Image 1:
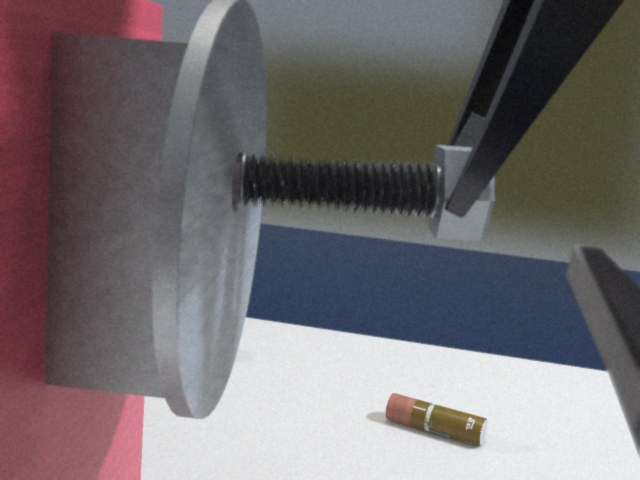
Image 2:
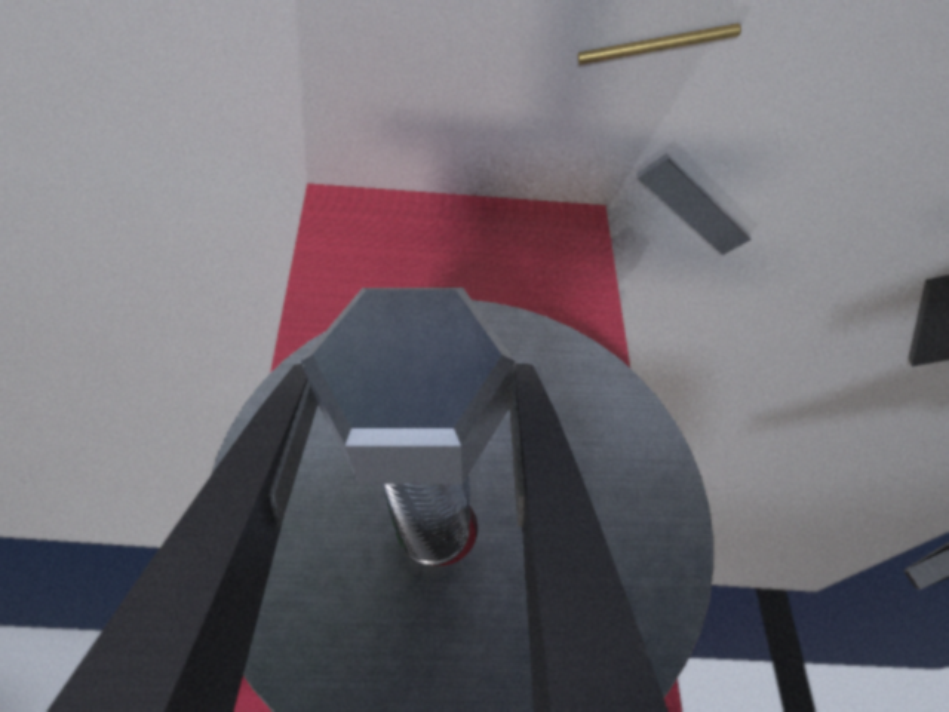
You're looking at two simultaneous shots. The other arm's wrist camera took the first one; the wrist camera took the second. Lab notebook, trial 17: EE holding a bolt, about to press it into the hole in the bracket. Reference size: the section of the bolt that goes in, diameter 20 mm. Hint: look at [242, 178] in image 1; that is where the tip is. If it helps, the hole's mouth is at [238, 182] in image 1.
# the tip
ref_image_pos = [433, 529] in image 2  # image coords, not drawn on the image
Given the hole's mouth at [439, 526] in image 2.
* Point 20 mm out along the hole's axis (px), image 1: [294, 188]
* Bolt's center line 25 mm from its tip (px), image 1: [312, 183]
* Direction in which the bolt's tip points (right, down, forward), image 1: [-1.00, -0.06, -0.03]
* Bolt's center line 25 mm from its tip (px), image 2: [428, 494]
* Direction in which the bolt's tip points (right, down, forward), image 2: [0.00, 0.54, 0.84]
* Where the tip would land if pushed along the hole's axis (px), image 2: [433, 531]
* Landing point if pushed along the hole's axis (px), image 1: [239, 178]

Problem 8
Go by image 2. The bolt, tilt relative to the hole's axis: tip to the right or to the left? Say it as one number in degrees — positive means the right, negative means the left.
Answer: 5

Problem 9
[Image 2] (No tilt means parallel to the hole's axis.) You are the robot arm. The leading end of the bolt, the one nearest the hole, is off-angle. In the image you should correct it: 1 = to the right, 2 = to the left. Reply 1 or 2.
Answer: 2

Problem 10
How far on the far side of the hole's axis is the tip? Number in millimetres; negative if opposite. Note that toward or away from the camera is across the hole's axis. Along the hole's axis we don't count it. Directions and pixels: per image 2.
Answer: -1.4

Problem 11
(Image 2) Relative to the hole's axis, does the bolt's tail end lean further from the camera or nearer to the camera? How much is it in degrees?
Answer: Nearer, 2°

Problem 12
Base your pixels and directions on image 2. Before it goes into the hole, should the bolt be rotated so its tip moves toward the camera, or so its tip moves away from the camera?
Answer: It should be rotated so its tip moves toward the camera.

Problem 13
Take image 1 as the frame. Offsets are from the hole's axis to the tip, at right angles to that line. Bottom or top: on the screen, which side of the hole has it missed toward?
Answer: top

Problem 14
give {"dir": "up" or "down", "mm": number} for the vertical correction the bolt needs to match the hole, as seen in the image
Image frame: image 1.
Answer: {"dir": "down", "mm": 1.4}

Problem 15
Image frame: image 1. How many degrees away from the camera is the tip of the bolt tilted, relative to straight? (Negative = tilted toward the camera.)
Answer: -5°

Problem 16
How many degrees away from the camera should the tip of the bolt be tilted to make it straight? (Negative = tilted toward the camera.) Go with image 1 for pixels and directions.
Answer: 5°
